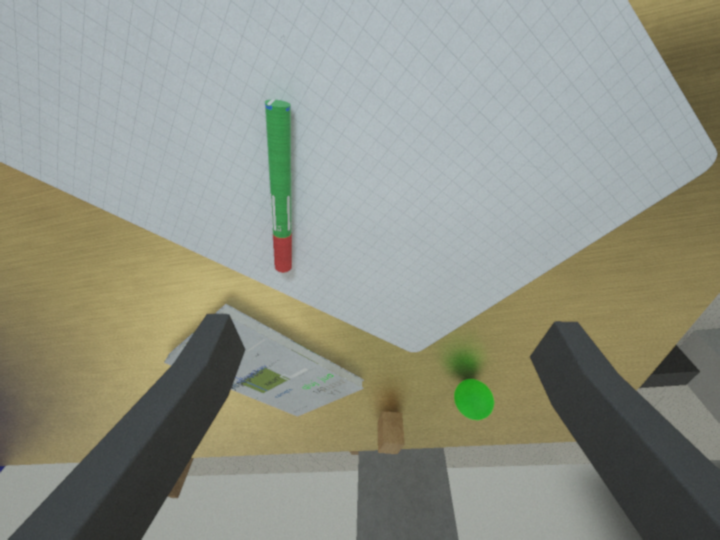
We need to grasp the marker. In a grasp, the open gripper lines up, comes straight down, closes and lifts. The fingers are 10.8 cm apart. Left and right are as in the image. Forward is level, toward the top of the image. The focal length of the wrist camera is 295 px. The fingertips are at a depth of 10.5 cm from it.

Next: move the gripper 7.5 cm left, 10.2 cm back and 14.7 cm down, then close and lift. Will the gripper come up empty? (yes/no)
no
